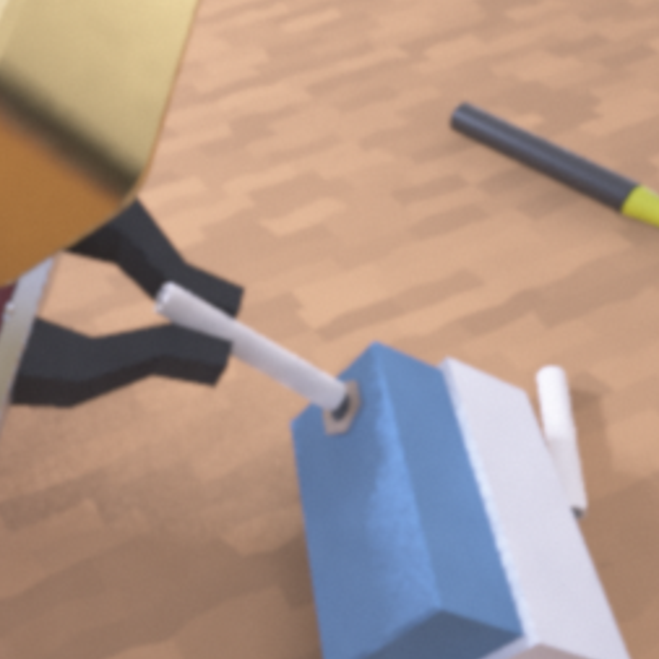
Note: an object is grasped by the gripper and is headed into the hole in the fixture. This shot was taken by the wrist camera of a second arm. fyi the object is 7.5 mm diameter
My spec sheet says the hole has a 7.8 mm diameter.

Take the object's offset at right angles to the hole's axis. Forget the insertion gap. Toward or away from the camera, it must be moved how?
Away from the camera
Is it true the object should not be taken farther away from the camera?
No
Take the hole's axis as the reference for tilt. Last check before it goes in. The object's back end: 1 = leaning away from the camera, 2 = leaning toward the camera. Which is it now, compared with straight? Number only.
1
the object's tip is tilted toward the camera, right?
yes
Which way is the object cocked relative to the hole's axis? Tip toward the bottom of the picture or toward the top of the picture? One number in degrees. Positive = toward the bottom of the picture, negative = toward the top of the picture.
7
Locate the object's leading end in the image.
x=335, y=397
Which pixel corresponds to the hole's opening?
x=340, y=407
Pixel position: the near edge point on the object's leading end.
x=342, y=399
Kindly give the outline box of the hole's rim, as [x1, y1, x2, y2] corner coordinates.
[331, 392, 350, 422]
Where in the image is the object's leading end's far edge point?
x=328, y=394
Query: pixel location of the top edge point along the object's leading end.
x=342, y=384
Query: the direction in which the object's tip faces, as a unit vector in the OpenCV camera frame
[0.84, 0.45, 0.29]
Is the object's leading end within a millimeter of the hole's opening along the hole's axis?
No
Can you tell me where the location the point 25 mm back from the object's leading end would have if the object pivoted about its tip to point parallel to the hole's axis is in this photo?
x=250, y=363
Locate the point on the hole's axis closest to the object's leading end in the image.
x=327, y=402
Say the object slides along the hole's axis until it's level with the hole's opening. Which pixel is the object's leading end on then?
x=348, y=402
